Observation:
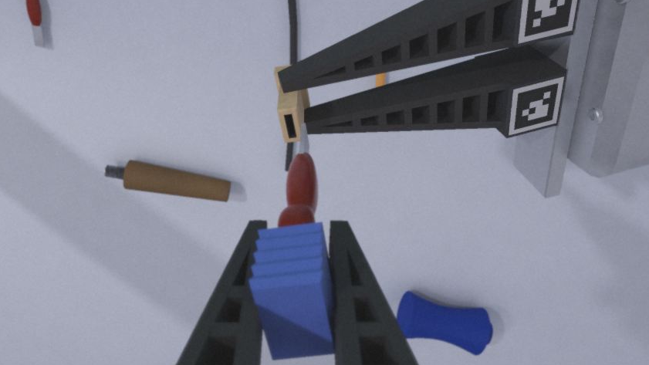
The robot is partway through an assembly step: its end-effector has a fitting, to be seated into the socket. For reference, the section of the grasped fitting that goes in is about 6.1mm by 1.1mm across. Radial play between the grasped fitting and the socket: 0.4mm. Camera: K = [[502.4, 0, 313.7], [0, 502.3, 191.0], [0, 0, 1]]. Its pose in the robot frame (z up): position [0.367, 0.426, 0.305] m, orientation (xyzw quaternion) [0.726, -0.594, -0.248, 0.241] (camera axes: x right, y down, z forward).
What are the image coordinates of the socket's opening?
[290, 126]
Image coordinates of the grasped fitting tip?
[305, 133]
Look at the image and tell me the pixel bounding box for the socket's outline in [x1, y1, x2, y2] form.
[284, 114, 296, 137]
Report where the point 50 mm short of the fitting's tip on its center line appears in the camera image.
[298, 260]
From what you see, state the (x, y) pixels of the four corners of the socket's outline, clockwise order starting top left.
[284, 115], [291, 114], [296, 137], [289, 137]
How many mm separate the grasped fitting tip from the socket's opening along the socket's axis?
3.0 mm
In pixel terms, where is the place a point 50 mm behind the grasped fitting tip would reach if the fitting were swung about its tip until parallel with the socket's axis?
[302, 288]
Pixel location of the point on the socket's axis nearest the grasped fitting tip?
[289, 132]
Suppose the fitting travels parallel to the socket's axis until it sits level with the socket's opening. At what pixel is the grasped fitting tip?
[305, 127]
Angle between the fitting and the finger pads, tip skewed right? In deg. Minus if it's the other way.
+2
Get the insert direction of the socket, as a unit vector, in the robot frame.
[-0.04, 0.07, -1.00]
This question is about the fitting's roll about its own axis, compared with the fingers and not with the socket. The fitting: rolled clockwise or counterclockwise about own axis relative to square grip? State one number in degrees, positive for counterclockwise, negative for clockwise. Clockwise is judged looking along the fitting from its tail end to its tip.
+10
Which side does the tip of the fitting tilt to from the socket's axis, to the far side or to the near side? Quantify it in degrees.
Far side, 7 degrees
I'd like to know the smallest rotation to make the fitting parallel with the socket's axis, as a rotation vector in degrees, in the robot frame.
[2, -7, -1]
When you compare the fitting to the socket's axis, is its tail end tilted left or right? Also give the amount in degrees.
Left, 1 degree
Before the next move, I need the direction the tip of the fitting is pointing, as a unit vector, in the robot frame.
[-0.16, 0.04, -0.99]
